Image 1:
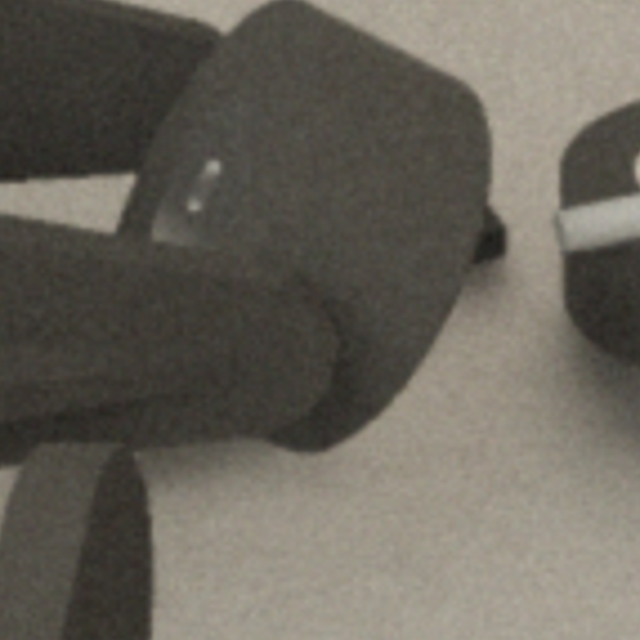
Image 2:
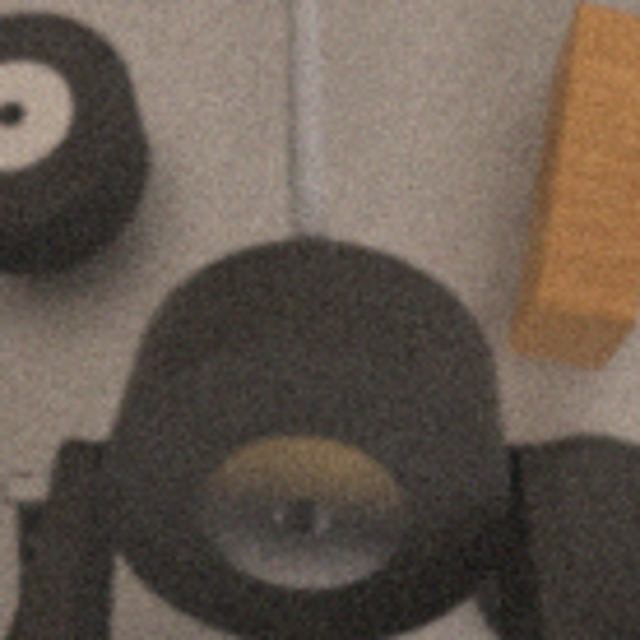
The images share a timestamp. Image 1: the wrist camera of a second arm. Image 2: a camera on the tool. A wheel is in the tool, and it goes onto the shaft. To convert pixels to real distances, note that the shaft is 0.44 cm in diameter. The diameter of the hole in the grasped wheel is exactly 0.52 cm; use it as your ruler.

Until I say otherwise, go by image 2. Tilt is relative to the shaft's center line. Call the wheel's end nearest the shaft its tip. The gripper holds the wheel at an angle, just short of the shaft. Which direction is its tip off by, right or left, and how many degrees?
Right, 4.4 degrees
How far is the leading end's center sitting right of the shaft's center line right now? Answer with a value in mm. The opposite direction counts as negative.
0.5
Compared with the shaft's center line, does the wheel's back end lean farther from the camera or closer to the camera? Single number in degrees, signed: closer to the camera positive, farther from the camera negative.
37.3
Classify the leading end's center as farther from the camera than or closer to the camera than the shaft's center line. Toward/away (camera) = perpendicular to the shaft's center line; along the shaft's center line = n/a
Closer
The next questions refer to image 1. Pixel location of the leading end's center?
[376, 264]
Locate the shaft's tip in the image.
[559, 232]
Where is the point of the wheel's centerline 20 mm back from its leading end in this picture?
[205, 186]
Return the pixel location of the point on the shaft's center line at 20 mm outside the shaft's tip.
[373, 270]
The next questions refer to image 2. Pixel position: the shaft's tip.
[307, 238]
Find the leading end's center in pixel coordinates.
[315, 394]
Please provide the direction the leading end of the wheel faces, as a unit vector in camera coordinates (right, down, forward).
[0.07, -0.52, 0.85]
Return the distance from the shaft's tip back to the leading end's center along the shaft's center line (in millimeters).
19.7 mm
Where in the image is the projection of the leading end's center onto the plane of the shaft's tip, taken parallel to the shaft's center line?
[312, 234]
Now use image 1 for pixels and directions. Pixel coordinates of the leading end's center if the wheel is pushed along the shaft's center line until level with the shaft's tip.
[561, 226]
